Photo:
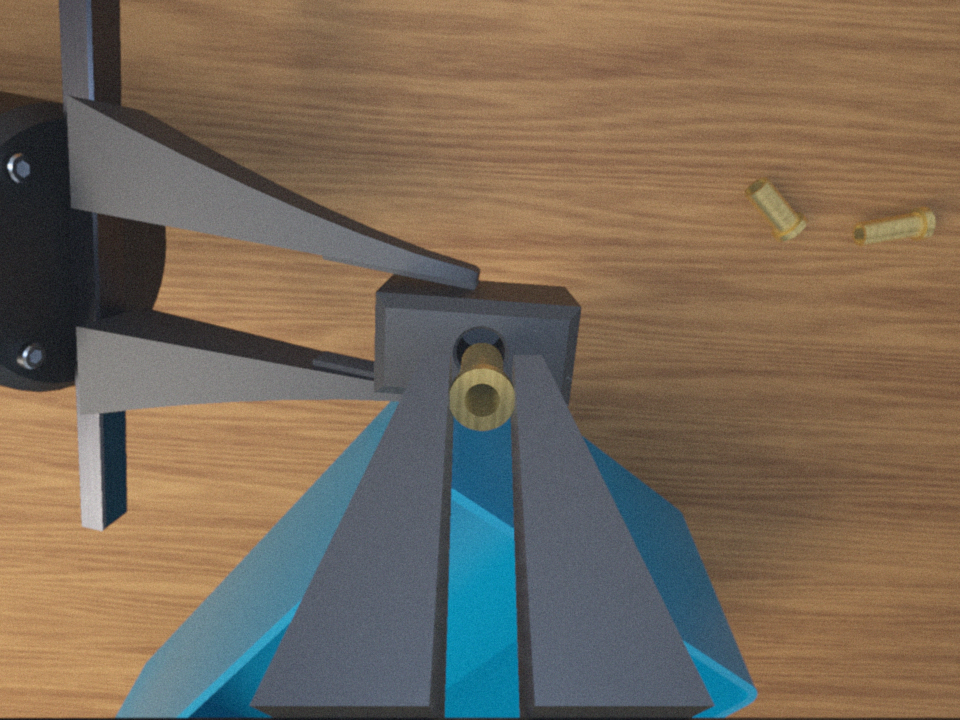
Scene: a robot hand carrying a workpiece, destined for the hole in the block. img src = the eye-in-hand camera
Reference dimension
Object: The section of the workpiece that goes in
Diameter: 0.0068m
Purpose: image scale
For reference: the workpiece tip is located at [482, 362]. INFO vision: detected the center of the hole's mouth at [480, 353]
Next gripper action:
It's lined up and straight, so guide it straight in.
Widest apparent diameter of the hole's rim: 49 px
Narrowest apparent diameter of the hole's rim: 47 px
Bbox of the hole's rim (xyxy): [456, 329, 505, 376]
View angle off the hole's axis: 17°
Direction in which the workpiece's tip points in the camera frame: [0.00, -0.30, 0.95]
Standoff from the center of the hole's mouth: 4.3 mm
